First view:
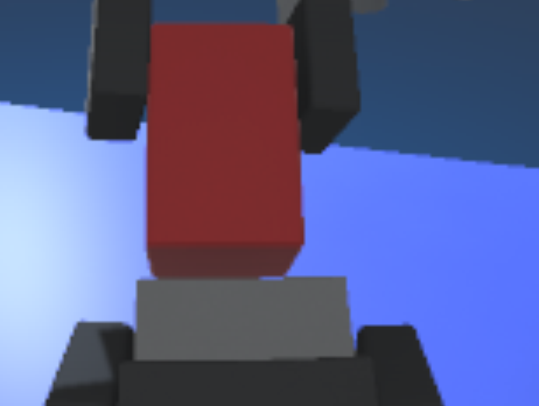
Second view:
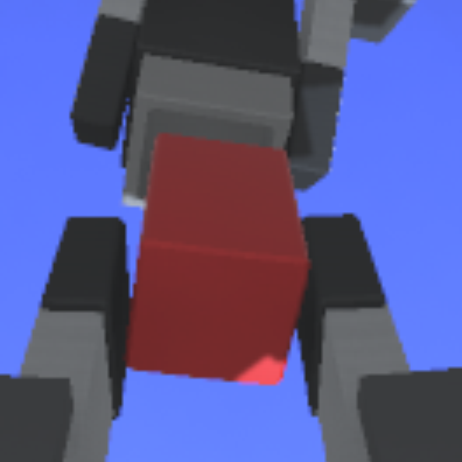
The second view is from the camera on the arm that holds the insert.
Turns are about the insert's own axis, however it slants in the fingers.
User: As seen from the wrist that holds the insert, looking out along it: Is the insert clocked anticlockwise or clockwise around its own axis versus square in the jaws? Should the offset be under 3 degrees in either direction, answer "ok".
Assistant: Clockwise
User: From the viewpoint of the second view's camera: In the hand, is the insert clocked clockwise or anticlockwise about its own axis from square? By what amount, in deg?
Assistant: 9 degrees clockwise
